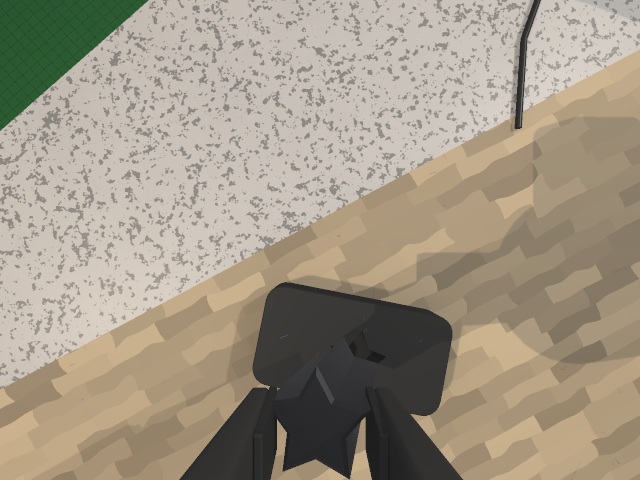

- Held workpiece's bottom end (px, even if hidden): (343, 371)
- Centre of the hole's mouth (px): (356, 360)
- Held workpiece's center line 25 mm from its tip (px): (334, 390)
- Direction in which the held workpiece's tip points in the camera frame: [0.19, 0.15, 0.97]
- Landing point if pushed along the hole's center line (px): (339, 354)

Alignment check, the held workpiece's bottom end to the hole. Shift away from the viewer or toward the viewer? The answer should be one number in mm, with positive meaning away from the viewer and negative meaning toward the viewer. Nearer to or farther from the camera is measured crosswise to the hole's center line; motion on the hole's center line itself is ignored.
4.9

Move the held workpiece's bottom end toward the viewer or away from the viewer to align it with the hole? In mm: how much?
4.9 mm away

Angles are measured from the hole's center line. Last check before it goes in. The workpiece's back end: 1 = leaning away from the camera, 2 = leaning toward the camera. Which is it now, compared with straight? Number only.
2

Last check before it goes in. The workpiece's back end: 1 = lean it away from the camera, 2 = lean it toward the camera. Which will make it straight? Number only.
1

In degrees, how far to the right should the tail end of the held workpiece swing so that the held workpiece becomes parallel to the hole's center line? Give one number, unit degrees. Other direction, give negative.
9.0

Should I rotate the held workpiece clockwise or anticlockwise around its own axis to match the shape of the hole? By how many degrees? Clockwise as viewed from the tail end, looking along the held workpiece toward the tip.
11.1° clockwise
